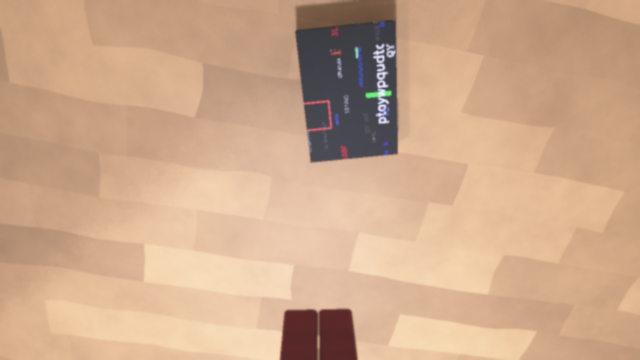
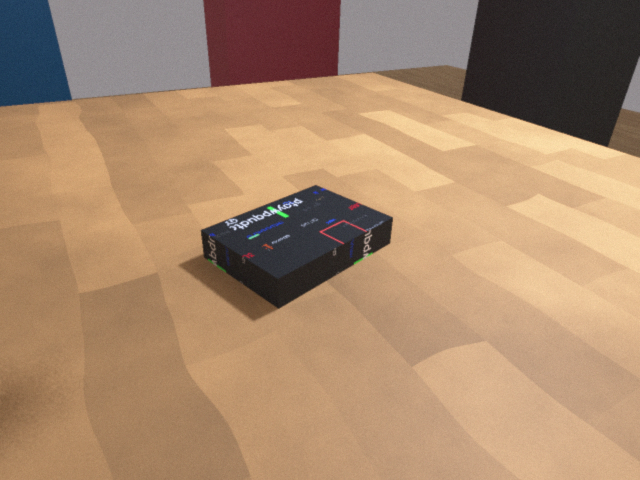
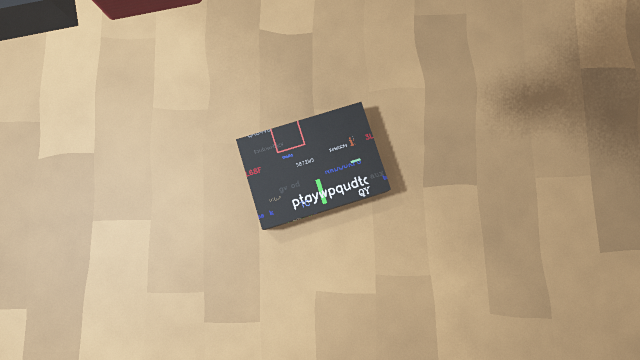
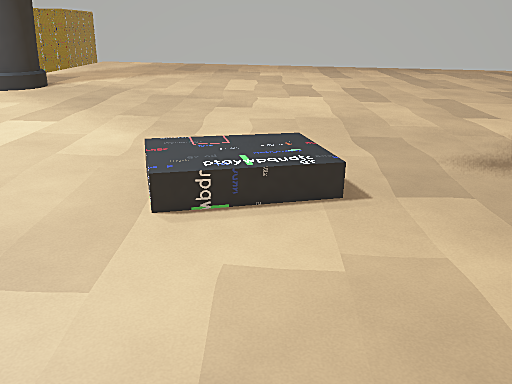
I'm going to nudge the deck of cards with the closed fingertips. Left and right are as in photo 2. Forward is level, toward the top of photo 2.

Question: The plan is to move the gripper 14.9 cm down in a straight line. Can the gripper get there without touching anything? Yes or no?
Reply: Yes
